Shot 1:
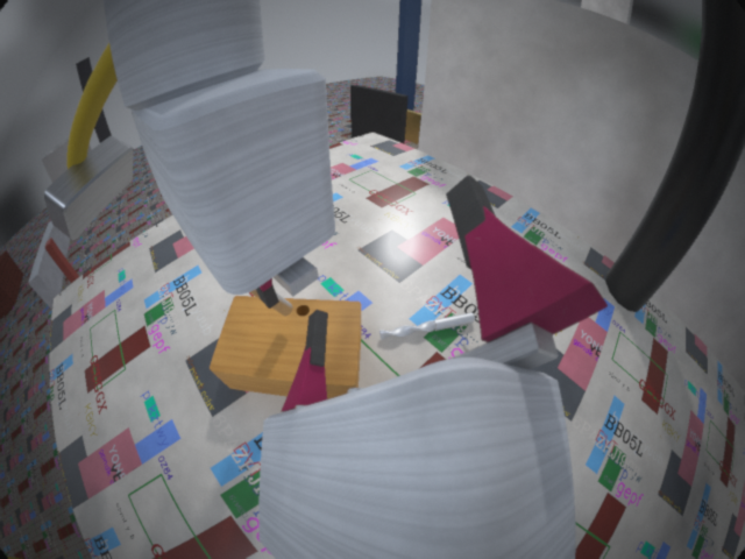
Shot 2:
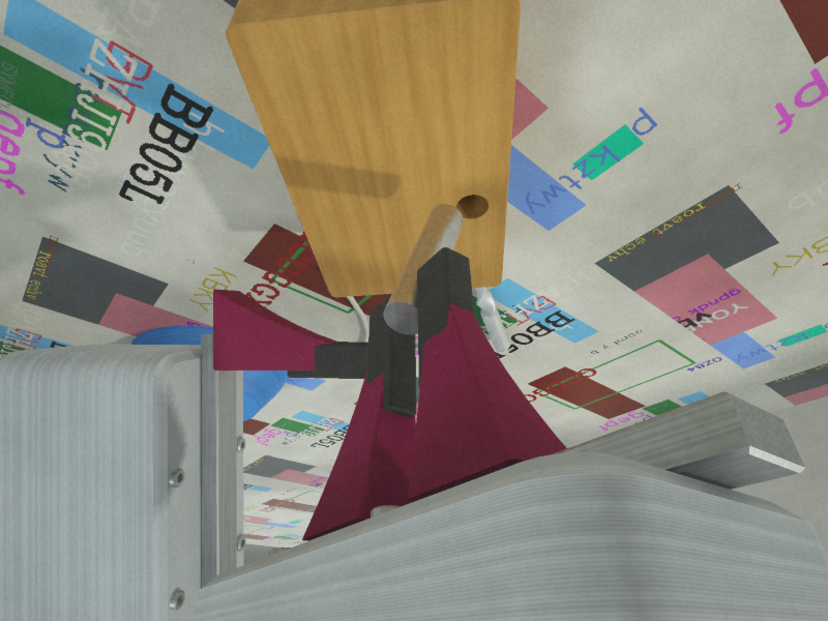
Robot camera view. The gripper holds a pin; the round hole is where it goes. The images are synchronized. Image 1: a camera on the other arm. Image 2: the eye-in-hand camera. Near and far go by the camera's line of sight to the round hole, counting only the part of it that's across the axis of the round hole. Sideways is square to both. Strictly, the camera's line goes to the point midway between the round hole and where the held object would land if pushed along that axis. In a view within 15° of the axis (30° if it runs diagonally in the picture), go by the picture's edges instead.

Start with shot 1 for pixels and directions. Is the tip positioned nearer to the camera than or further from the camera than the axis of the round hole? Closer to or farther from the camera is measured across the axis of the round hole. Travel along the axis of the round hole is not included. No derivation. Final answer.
Nearer
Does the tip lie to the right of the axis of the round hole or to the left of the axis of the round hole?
Left
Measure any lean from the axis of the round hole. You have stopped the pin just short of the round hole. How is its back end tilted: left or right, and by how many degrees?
Left, 19°
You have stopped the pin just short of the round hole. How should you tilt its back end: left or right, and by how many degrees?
Right, 19°
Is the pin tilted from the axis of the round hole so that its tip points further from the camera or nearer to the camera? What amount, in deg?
Further, 7°
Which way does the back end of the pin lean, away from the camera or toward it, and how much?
Toward the camera, 7 degrees.
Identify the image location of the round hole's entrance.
(302, 310)
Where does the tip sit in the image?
(286, 309)
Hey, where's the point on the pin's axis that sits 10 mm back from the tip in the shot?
(278, 303)
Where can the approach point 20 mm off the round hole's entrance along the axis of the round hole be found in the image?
(297, 292)
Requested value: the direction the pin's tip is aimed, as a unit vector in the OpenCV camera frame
[0.23, 0.44, 0.87]
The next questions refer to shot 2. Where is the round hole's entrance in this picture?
(472, 207)
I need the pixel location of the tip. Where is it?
(446, 219)
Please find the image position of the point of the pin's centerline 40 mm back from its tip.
(406, 314)
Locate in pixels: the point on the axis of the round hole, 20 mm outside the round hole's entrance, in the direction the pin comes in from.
(477, 257)
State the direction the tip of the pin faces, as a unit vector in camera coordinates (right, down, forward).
[0.26, -0.65, 0.71]
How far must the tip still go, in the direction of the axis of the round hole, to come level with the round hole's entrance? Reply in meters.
0.012 m
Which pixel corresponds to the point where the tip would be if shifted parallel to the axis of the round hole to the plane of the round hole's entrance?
(444, 189)
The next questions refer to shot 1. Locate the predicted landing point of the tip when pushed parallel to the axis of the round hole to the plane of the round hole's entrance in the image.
(290, 319)
